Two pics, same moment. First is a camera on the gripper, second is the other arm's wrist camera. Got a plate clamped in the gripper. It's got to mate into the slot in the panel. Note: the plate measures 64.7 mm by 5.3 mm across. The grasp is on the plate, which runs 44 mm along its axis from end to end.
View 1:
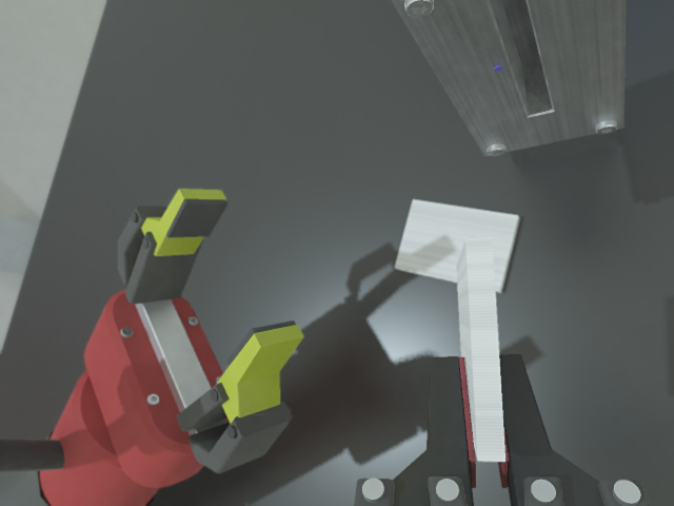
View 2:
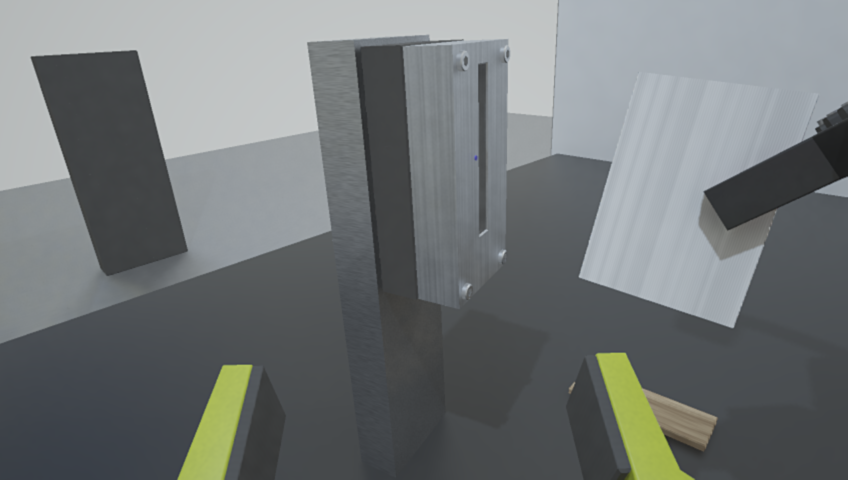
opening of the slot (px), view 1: (524, 60)
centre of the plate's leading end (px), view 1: (470, 253)
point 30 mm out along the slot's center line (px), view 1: (536, 162)
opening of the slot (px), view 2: (483, 153)
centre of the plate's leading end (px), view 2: (609, 179)
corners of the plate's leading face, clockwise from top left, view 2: (638, 71), (641, 75), (582, 274), (578, 277)
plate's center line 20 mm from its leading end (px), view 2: (677, 194)
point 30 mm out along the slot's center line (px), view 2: (558, 160)
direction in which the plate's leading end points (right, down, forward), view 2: [-0.83, -0.29, 0.48]
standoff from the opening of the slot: 51.9 mm
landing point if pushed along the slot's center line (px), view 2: (461, 165)
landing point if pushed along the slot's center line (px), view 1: (456, 79)
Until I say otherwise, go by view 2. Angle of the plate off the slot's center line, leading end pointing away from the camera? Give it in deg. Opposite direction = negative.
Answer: 1
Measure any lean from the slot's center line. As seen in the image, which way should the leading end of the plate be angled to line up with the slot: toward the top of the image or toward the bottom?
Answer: bottom
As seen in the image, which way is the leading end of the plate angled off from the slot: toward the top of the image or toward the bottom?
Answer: top
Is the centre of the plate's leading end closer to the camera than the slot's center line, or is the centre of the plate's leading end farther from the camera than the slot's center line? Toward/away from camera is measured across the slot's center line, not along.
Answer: closer
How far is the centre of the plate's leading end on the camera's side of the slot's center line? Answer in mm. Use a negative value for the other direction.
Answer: 18.3
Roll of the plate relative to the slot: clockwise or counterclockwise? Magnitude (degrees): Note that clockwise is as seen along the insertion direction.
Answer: 16 deg clockwise
